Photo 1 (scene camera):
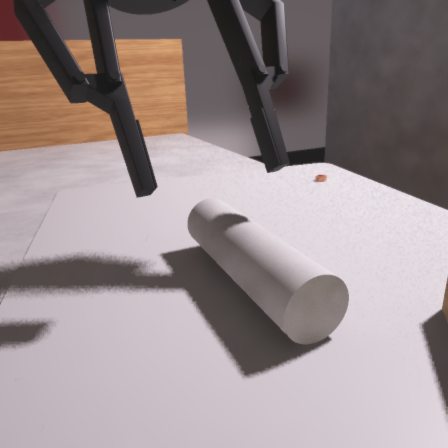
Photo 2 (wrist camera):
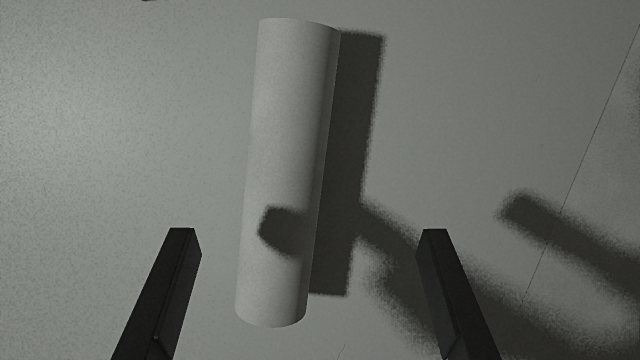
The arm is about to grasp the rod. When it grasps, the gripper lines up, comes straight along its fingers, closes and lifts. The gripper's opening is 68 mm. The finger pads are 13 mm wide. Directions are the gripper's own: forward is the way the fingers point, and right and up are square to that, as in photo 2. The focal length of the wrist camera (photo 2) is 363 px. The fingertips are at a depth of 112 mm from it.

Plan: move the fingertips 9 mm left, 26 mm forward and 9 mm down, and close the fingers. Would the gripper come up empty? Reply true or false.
true
